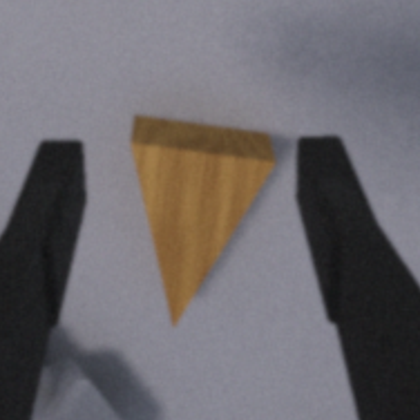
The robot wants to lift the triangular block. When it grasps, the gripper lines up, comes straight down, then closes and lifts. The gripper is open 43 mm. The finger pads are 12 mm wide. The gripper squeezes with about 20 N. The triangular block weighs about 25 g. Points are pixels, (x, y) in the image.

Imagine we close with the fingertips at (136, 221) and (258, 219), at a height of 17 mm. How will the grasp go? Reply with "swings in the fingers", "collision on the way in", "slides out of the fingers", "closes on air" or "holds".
holds
